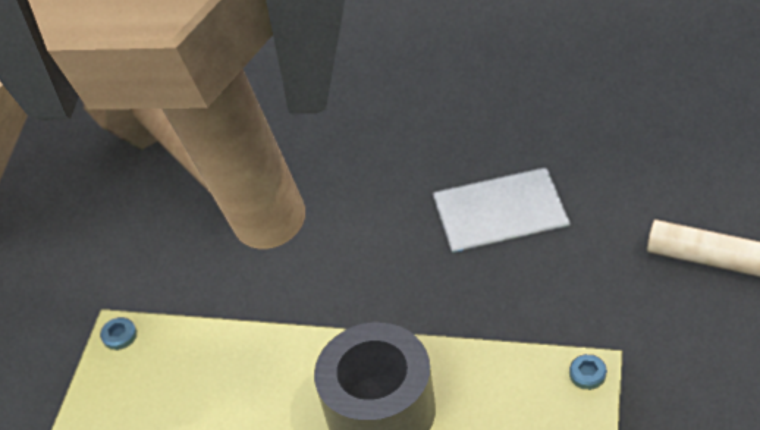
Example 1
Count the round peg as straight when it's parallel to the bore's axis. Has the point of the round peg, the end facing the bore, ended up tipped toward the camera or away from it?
Away from it
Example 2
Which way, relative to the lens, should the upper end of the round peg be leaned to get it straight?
Away from the lens
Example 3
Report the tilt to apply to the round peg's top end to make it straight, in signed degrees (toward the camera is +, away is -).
-8°
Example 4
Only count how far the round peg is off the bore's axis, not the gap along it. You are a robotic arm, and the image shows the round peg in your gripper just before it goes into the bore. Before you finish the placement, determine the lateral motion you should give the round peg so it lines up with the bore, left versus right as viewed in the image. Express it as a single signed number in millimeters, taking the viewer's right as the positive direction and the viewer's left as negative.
+8.7 mm
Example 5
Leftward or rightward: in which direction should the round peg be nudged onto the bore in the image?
Rightward
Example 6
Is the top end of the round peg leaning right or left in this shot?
Left.
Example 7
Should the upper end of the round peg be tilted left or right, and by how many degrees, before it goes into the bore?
Right, 6 degrees
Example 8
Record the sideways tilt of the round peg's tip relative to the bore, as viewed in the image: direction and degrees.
Right, 6°
